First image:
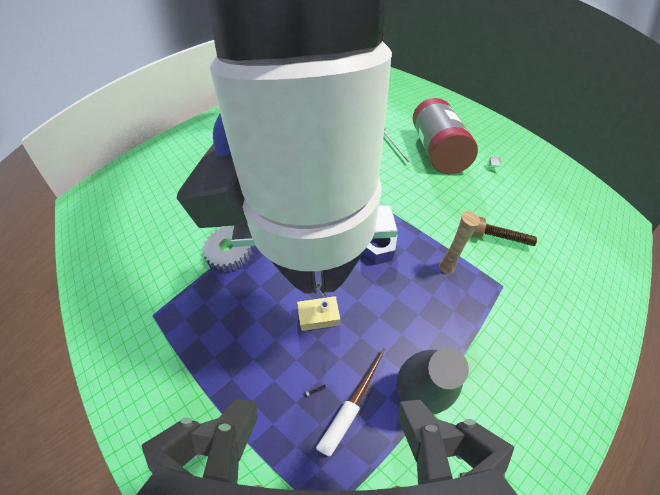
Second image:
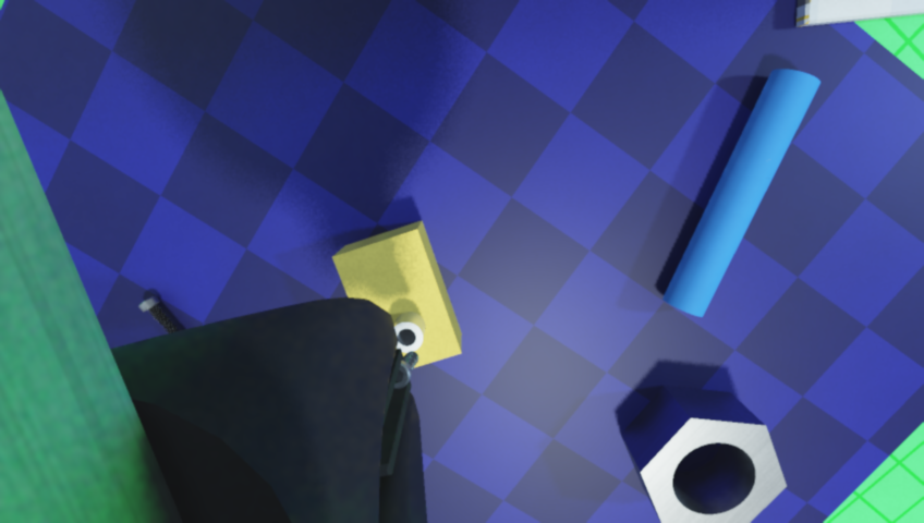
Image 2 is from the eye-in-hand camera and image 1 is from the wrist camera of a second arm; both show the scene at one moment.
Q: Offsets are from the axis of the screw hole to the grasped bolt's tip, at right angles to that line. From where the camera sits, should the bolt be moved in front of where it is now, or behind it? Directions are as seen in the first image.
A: in front

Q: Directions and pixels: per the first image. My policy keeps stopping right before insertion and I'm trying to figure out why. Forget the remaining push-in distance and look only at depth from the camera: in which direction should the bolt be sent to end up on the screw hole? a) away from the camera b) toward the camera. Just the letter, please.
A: b

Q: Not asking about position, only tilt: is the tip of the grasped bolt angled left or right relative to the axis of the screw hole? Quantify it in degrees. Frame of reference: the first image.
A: 14.1° right

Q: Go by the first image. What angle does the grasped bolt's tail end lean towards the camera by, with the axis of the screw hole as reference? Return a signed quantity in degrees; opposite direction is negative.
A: 0.3
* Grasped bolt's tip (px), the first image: (324, 295)
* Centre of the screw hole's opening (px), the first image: (324, 304)
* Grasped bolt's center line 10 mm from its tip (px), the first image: (321, 289)
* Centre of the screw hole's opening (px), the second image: (406, 337)
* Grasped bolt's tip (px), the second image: (412, 357)
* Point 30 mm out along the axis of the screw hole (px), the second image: (386, 405)
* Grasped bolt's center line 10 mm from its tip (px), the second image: (403, 368)
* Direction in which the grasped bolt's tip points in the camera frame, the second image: [0.07, 0.00, 1.00]
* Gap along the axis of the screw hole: 11.2 mm
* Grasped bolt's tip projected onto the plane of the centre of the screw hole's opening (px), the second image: (417, 337)
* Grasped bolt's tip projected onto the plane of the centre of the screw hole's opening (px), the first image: (325, 301)
